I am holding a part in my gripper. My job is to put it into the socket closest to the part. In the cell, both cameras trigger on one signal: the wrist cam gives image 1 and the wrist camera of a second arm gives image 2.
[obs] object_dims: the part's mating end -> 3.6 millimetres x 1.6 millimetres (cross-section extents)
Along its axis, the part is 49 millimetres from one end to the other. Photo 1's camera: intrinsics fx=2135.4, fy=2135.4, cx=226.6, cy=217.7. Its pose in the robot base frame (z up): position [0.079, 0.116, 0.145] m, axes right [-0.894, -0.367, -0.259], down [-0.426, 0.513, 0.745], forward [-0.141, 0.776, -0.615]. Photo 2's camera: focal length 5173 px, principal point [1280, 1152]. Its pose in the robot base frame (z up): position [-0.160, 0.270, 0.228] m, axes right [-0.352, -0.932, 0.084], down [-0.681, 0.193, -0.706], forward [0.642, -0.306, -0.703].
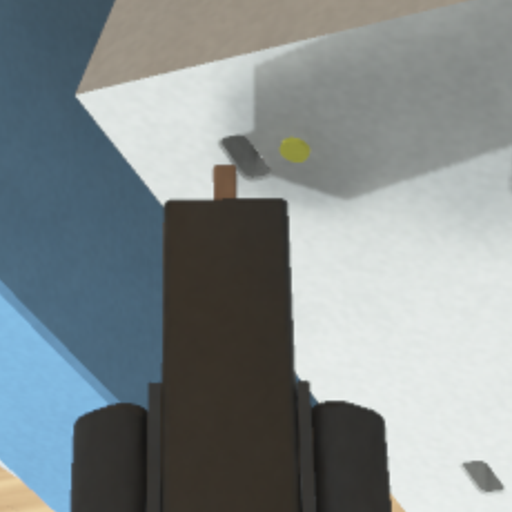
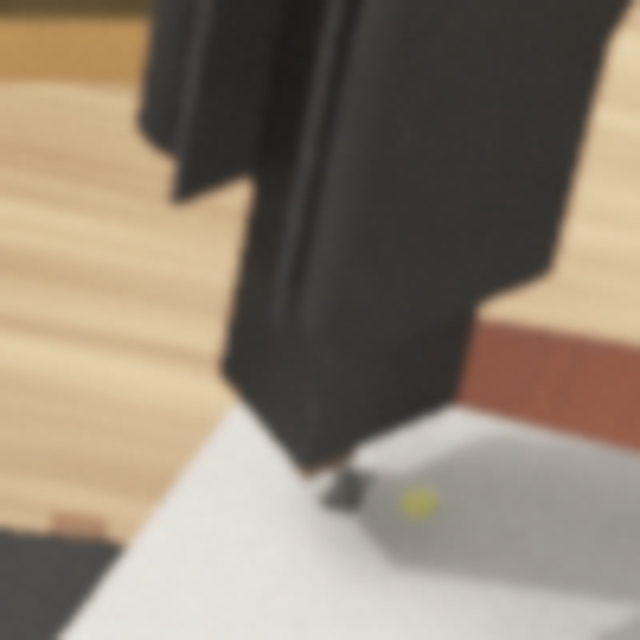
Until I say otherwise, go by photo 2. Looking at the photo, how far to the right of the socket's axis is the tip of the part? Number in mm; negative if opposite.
-1

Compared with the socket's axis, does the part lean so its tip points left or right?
left

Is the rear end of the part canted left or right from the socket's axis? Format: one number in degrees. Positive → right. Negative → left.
10

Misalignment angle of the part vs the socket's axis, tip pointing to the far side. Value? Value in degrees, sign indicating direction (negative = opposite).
12

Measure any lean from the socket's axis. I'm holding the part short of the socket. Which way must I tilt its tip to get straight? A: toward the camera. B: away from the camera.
A

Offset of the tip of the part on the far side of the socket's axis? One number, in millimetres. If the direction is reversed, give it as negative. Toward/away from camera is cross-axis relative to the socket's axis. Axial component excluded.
0

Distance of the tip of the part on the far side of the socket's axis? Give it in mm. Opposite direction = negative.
0

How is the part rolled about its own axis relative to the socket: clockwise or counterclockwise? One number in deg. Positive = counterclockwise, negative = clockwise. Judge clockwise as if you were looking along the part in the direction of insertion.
-31
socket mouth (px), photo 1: [245, 158]
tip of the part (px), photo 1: [224, 181]
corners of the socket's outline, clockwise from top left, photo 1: [217, 140], [242, 135], [272, 175], [247, 180]
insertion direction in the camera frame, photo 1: [0.26, -0.75, 0.61]
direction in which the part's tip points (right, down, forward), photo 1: [-0.01, -0.76, 0.65]
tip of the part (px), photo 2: [322, 462]
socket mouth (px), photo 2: [349, 488]
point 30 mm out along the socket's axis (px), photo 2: [324, 6]
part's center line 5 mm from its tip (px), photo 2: [335, 401]
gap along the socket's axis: 2 mm
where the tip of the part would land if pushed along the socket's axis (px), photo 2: [323, 485]
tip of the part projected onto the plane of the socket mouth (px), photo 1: [230, 164]
